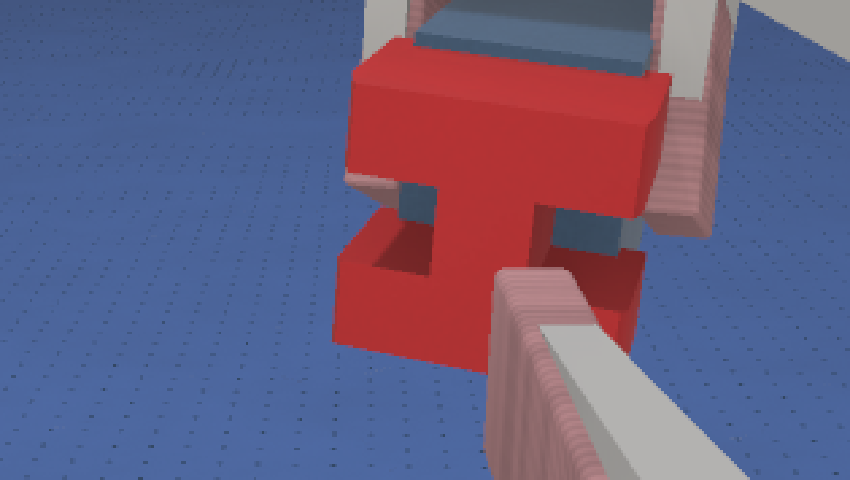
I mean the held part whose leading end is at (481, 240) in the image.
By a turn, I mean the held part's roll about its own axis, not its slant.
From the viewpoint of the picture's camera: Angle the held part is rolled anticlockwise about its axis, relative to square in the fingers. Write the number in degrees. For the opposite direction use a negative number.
-6
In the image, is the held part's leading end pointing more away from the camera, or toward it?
Toward
